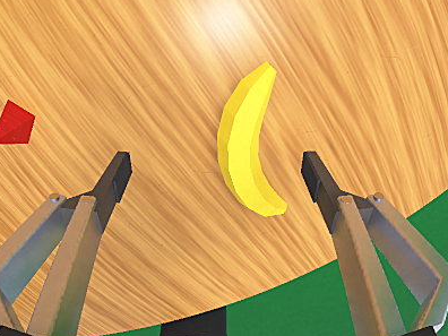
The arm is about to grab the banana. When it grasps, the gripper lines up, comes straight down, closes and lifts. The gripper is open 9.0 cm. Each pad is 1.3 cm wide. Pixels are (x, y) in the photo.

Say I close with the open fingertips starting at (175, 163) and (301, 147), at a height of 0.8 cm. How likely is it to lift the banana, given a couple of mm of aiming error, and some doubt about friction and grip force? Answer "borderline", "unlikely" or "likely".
likely
